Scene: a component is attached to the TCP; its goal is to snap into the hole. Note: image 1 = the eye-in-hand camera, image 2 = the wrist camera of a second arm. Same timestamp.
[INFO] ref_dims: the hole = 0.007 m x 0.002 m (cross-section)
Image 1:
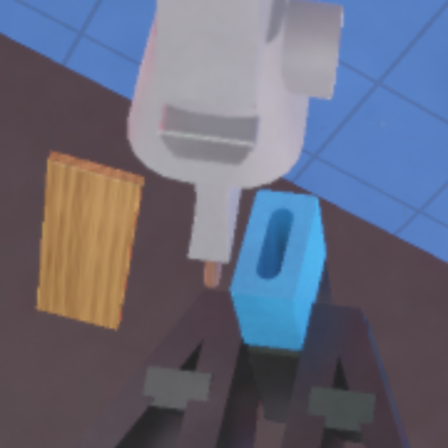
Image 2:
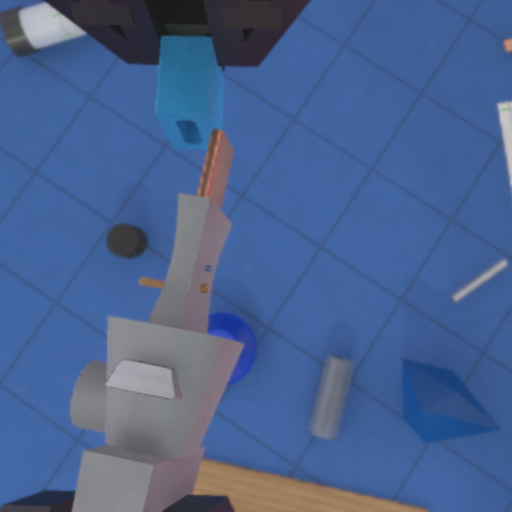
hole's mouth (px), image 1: (275, 243)
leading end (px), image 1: (216, 256)
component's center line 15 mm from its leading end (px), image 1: (220, 139)
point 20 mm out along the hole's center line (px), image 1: (242, 77)
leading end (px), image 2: (223, 140)
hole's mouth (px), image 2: (190, 132)
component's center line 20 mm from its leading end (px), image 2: (175, 345)
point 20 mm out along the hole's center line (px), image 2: (177, 330)
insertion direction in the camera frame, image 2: [0.02, -0.97, 0.24]
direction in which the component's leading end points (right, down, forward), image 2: [0.18, -0.95, 0.24]
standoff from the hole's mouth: 1.9 mm
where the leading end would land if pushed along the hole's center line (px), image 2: (224, 122)
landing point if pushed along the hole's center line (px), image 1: (219, 268)
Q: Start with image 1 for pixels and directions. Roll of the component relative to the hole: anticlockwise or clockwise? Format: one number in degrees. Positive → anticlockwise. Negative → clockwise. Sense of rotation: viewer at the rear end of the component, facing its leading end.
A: +6
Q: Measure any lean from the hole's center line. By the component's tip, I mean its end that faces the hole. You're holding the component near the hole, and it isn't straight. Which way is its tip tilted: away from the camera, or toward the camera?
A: away
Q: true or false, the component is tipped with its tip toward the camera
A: false
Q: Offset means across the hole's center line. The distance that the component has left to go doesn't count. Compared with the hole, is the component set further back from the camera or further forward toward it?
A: Further forward
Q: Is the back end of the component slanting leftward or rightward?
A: It slants rightward.
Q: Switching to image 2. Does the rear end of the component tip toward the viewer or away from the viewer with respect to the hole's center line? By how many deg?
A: 2° away
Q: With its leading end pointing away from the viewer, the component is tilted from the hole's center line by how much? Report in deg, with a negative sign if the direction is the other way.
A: -2
